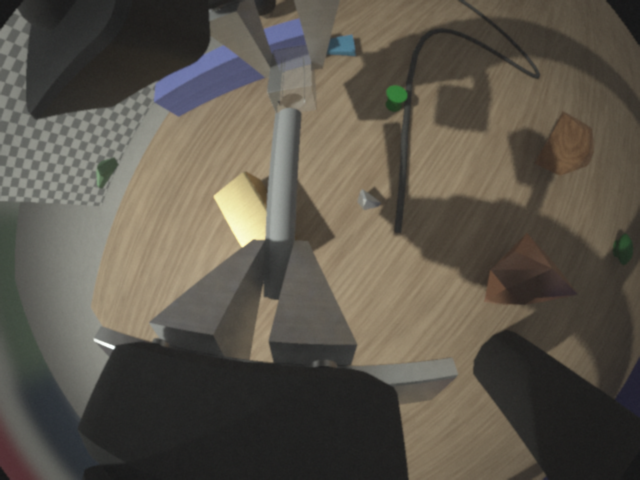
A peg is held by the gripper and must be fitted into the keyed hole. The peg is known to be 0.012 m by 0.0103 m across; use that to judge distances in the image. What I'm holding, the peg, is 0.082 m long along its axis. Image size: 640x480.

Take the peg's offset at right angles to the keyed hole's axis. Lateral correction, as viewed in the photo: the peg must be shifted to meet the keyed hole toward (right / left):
Right

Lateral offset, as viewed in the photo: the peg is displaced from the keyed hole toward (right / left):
Left

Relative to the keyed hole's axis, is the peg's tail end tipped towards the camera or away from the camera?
away

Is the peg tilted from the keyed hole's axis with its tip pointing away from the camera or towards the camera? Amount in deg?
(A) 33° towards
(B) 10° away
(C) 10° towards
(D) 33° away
C

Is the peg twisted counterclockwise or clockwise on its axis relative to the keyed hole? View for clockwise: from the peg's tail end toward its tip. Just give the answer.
clockwise

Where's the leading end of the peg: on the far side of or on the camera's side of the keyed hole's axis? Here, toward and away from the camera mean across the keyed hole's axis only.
camera's side

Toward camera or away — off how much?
4.1 mm toward the camera.

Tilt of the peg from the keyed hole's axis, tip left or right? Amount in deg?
3° right

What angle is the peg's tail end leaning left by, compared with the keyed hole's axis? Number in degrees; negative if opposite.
3
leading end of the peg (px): (290, 114)
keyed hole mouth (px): (293, 101)
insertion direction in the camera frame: [-0.03, -0.98, 0.18]
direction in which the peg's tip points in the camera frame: [0.04, -1.00, 0.02]

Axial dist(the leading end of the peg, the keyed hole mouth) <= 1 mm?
no
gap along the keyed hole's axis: 12.9 mm
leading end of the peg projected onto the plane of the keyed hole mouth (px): (291, 95)
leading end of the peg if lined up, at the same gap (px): (292, 119)
